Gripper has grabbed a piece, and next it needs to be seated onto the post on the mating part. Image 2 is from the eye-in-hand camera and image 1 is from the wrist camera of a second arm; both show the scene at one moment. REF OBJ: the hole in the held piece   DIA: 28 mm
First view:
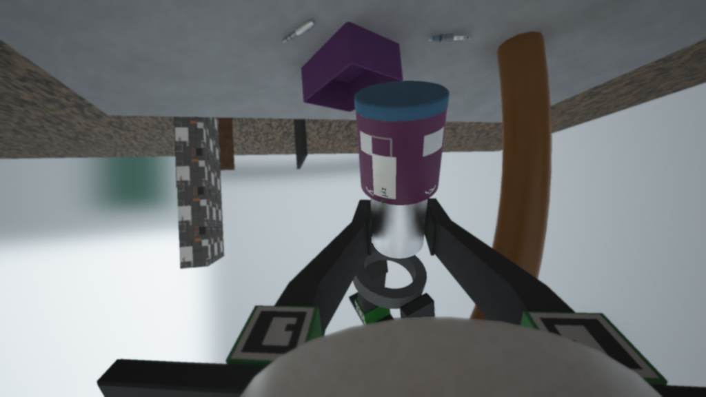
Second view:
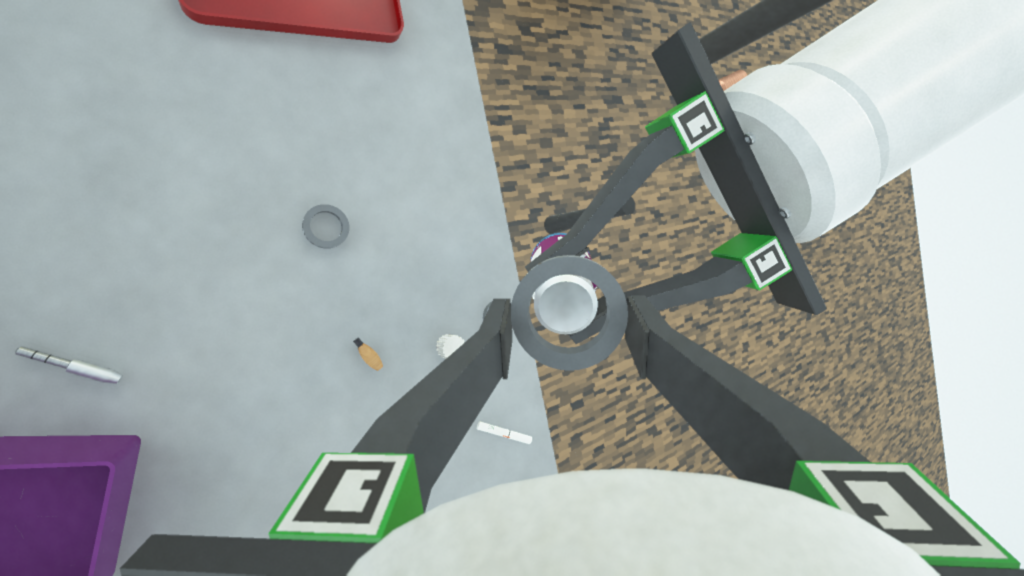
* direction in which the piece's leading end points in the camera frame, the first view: [0.07, -0.84, -0.54]
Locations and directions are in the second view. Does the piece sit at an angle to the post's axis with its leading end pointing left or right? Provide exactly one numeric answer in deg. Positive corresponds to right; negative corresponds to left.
1
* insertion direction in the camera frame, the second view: [0.10, -0.30, 0.95]
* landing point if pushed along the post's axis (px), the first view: (389, 245)
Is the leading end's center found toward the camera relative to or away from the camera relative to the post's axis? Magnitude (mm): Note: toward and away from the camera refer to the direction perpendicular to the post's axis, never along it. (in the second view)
toward, 5 mm
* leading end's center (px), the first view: (389, 267)
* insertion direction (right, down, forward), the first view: [-0.09, -0.82, -0.57]
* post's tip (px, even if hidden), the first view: (397, 242)
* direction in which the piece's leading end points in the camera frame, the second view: [0.14, -0.14, 0.98]
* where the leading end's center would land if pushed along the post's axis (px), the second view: (565, 295)
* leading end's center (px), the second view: (567, 310)
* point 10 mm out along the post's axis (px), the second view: (566, 315)
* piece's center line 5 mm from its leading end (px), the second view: (567, 312)
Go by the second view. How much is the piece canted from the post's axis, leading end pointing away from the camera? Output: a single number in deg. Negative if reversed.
9
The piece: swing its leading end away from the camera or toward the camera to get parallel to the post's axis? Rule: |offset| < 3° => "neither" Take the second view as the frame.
toward
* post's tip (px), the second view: (565, 306)
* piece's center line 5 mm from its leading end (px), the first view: (388, 274)
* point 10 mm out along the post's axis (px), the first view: (397, 256)
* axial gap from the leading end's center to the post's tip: 17 mm
